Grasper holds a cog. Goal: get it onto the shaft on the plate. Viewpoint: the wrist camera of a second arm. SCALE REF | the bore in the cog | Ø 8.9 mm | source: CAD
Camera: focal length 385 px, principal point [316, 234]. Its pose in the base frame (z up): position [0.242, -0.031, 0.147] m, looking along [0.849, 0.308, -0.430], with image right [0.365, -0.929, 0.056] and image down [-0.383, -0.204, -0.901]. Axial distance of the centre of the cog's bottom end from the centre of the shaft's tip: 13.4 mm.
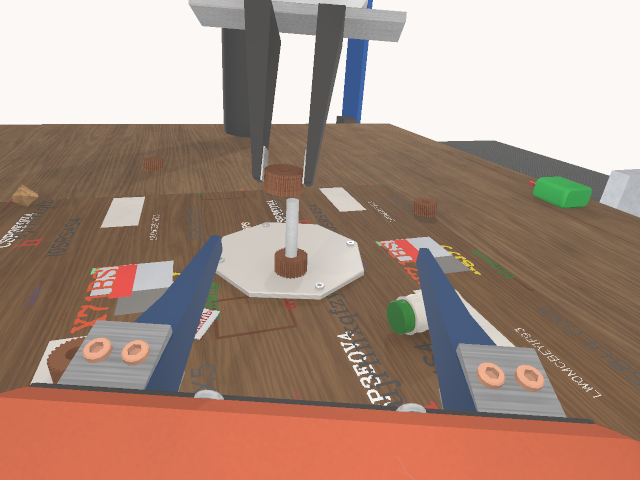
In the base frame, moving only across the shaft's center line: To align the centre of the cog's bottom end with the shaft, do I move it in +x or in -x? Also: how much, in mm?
+x, 19 mm
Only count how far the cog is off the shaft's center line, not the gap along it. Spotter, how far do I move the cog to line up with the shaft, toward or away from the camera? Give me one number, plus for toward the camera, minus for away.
-18 mm
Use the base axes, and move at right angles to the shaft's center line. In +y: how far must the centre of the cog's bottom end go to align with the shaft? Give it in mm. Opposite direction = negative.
2
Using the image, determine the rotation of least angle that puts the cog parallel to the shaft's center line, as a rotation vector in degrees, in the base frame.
[-2, 0, 0]
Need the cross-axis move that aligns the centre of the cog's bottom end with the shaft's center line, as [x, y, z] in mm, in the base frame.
[19.2, 2.3, 0.0]
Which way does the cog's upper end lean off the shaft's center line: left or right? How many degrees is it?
right, 2°
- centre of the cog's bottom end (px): [283, 189]
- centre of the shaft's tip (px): [292, 200]
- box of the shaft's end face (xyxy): [286, 198, 299, 202]
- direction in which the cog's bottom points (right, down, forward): [-0.09, 0.90, 0.44]
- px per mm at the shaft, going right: 1.5
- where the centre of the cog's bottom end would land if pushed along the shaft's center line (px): [283, 210]
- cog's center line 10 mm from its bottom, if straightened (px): [283, 173]
